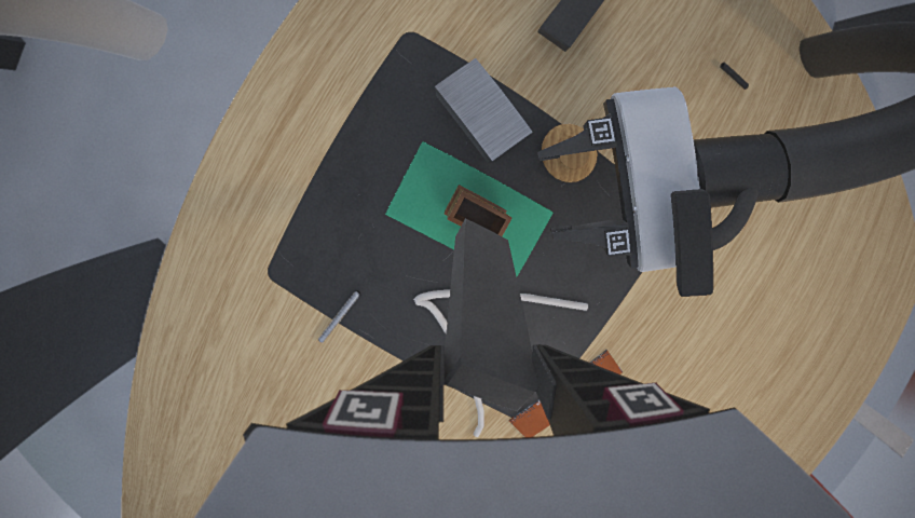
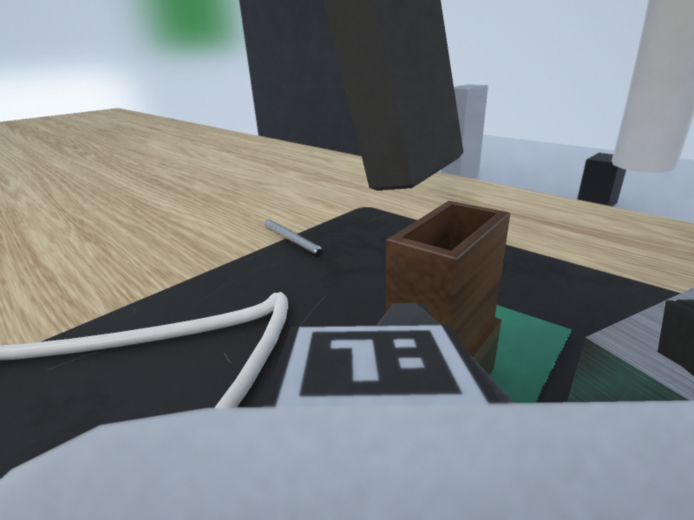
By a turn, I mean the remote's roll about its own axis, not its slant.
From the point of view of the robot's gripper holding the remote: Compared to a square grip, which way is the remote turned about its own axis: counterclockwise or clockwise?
Clockwise

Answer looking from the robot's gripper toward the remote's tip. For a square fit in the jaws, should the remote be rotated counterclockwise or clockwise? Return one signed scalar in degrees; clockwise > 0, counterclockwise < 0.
-26

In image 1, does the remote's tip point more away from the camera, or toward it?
Away
